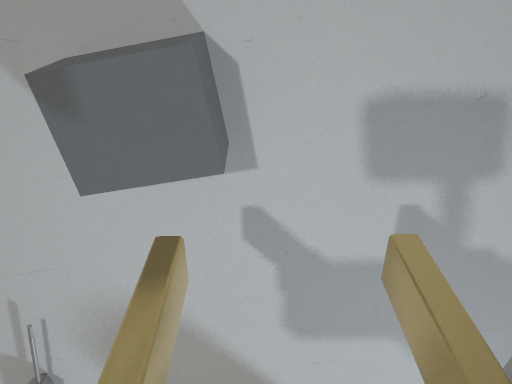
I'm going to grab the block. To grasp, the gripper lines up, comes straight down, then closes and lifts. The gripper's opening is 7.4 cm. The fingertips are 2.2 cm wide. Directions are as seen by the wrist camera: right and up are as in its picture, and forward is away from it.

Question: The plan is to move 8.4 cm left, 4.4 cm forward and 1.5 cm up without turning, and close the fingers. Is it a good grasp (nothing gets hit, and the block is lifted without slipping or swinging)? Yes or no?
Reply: No

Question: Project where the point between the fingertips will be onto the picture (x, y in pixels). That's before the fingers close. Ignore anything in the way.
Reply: [107, 210]

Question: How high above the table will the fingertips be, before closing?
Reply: 2.1 cm

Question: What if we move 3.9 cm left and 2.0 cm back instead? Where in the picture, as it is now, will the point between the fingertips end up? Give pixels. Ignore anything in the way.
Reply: [168, 267]

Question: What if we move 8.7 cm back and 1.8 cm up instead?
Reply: [330, 233]

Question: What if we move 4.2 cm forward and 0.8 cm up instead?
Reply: [278, 225]

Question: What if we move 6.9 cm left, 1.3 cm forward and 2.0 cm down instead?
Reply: [113, 300]

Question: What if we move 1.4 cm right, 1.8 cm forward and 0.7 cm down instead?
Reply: [315, 266]

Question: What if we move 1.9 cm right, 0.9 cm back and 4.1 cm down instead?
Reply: [342, 378]

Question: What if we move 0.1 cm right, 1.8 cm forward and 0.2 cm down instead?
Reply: [283, 255]
